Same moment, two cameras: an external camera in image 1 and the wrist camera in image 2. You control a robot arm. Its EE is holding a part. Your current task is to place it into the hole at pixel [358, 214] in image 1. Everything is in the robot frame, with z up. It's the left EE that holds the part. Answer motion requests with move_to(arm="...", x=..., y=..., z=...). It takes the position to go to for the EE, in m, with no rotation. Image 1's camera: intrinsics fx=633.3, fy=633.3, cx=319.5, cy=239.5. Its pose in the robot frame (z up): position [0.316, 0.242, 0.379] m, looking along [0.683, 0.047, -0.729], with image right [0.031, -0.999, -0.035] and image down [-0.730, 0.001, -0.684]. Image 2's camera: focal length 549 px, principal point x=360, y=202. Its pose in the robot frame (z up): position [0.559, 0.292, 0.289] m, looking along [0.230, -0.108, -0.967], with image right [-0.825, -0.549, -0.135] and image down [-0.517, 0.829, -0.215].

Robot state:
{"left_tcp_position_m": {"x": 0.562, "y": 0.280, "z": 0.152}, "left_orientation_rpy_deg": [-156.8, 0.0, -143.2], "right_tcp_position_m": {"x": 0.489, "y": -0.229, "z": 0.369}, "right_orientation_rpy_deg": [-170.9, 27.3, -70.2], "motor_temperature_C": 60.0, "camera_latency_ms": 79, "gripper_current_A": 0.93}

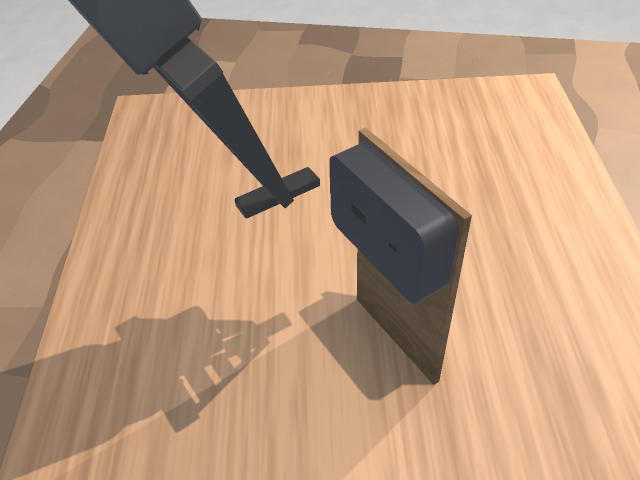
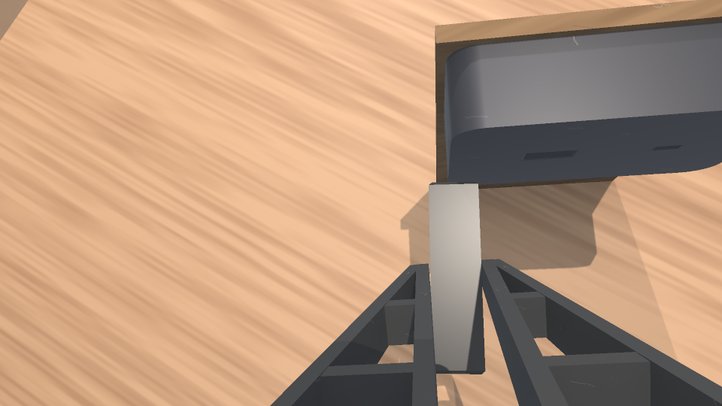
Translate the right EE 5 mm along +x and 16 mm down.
move_to(arm="right", x=0.494, y=-0.229, z=0.353)
